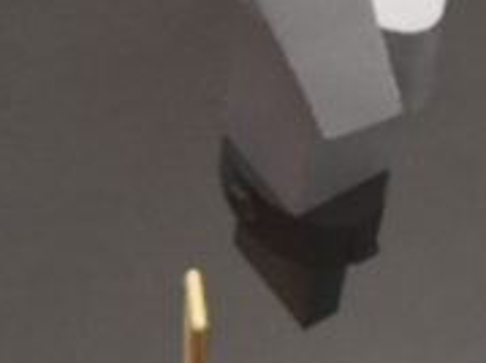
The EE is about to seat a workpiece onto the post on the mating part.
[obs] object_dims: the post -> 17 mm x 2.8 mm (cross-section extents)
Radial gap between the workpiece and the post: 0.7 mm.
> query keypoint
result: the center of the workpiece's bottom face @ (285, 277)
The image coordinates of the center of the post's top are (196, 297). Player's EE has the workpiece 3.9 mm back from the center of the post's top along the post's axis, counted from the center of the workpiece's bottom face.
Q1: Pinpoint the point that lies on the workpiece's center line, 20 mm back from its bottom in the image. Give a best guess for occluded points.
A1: (296, 210)

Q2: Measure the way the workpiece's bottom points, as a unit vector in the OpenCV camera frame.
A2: [-0.07, 0.60, 0.80]

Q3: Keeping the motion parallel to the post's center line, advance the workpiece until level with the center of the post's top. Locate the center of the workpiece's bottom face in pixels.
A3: (284, 295)

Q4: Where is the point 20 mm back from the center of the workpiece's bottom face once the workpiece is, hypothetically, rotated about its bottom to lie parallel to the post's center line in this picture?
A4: (288, 182)

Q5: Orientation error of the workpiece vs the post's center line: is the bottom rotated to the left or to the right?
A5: Left

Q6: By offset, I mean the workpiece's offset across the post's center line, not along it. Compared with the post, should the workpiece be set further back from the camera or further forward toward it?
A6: Further forward

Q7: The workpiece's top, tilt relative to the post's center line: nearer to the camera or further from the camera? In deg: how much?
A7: Nearer, 19 deg

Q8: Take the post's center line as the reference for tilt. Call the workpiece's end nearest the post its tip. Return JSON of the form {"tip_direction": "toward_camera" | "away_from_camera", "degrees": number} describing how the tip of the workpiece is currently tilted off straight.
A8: {"tip_direction": "away_from_camera", "degrees": 19}

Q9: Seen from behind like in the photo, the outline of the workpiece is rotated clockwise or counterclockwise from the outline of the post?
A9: counterclockwise

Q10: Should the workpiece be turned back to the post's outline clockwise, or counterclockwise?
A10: clockwise

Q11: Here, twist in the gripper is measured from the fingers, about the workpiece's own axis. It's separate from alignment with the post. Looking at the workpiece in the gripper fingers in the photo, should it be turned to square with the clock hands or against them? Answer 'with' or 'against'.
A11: with

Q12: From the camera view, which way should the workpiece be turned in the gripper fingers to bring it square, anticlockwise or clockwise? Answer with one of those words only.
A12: clockwise
